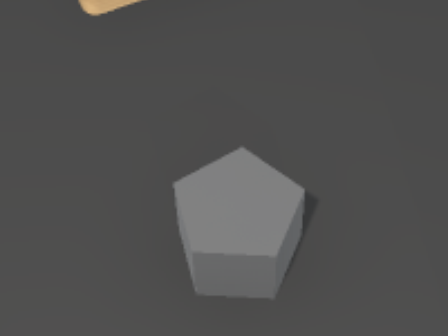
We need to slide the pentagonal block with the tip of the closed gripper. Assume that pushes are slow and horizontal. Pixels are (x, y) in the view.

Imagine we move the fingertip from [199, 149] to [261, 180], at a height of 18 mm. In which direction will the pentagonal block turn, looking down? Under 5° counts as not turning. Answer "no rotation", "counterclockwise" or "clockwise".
clockwise

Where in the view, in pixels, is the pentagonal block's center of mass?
[238, 227]
